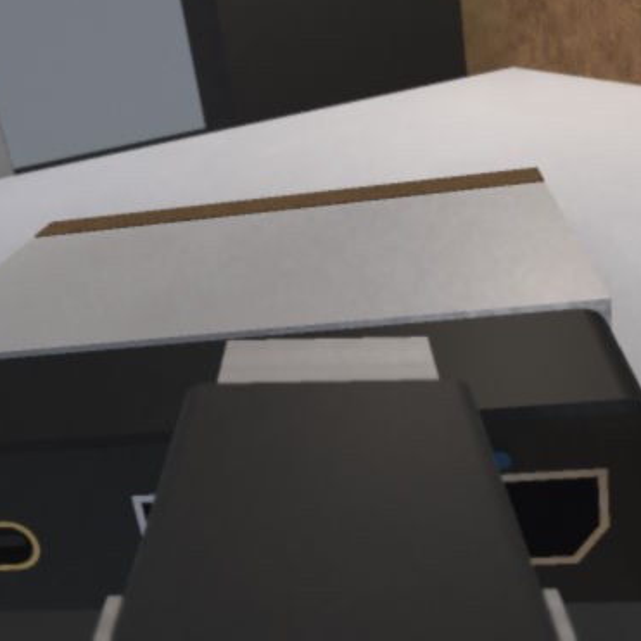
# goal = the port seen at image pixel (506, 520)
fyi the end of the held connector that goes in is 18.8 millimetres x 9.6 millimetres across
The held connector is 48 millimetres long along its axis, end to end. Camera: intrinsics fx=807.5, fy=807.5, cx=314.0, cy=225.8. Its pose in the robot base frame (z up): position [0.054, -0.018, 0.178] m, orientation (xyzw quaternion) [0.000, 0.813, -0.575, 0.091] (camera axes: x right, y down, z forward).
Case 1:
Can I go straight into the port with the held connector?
No. Tilt the held connector's tail end 6° left, pivoting on its tip. Roll it 7° counterclockwise, as seen from its tail end. Shift the held connector 17.5 mm right and 19.6 mm away from the camera. Then slide it straight in.
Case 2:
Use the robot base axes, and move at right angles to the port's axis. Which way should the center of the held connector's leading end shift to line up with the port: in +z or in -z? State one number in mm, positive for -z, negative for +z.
20.9
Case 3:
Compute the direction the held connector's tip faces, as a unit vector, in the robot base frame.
[0.10, -0.99, -0.01]
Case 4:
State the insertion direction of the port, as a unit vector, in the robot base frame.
[0.00, -1.00, 0.00]
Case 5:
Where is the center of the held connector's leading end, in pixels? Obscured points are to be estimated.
(328, 382)
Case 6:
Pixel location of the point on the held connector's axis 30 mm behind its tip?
(332, 626)
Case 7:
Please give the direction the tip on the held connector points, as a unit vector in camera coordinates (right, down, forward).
[0.01, -0.31, 0.95]
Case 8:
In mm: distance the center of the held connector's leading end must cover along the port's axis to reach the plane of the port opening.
4.3 mm
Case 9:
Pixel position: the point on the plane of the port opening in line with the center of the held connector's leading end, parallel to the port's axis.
(331, 360)
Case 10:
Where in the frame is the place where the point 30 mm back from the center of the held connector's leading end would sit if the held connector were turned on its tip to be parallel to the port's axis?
(284, 635)
